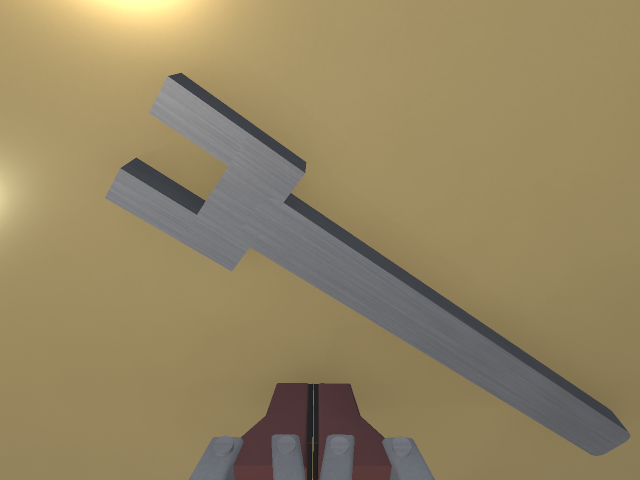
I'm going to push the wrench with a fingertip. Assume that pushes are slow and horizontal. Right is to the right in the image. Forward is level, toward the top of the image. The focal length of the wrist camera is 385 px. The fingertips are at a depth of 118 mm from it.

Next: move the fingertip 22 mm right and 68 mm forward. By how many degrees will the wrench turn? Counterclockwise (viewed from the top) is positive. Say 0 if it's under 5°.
-14

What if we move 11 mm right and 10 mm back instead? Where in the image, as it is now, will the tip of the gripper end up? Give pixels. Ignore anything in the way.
(349, 426)
